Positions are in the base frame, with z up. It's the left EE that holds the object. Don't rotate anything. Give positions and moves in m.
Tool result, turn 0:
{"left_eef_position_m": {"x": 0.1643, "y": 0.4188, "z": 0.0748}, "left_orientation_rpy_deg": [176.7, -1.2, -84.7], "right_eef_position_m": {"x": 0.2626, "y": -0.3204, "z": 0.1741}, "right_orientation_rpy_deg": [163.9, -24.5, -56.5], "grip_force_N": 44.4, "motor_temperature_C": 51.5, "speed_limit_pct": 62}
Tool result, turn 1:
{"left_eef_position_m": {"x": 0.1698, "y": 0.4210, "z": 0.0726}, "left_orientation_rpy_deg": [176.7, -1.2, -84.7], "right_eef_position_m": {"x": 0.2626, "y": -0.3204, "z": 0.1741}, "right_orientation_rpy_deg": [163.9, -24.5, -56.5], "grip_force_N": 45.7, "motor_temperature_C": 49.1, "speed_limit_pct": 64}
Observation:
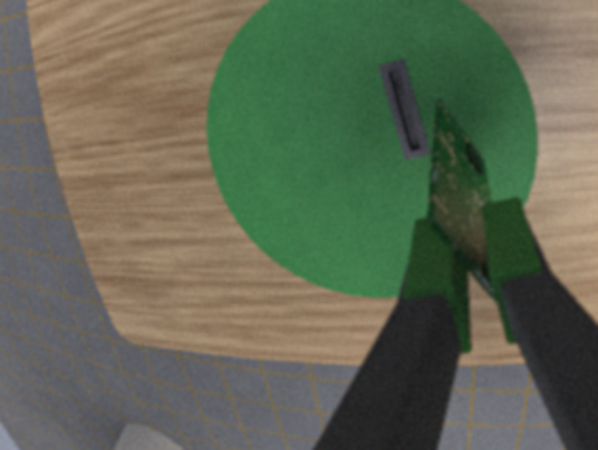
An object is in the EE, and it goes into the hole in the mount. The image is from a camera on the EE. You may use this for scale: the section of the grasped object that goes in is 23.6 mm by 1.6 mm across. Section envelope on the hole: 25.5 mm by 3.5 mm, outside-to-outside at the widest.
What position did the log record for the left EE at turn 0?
{"x": 0.1643, "y": 0.4188, "z": 0.0748}

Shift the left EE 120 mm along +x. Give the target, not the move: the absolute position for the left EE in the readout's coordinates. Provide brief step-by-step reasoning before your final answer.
Now at {"x": 0.1698, "y": 0.4210, "z": 0.0726}
Move by {"x": 0.1200, "y": 0.0000, "z": 0.0000}
x: 0.1698 + 0.1200 = 0.2898
y: 0.4210 + 0.0000 = 0.4210
z: 0.0726 + 0.0000 = 0.0726
=> {"x": 0.2898, "y": 0.4210, "z": 0.0726}

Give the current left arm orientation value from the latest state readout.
[176.7, -1.2, -84.7]
